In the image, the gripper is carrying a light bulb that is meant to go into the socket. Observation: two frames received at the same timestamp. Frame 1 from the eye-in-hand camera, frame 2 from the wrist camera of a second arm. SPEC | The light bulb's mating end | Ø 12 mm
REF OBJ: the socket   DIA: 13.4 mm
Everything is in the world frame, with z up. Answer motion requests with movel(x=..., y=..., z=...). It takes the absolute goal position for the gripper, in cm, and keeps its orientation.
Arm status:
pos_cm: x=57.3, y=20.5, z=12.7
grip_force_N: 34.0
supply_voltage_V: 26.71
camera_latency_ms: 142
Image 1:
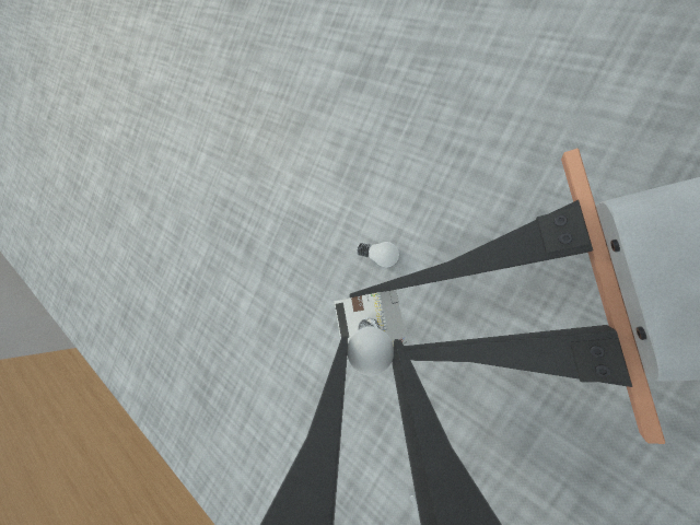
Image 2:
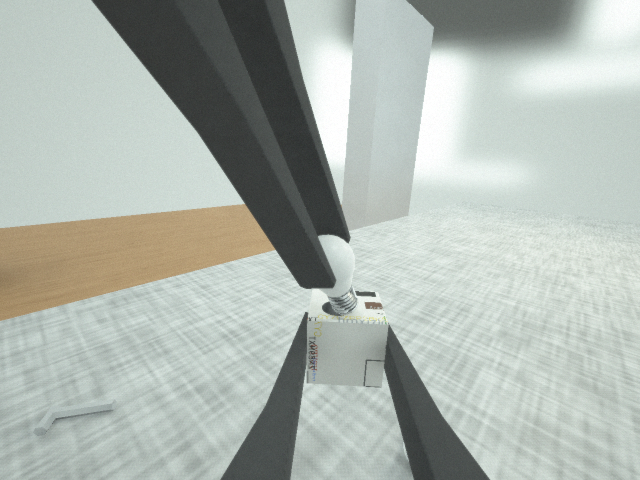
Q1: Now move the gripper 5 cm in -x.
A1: movel(x=52.3, y=20.5, z=12.7)
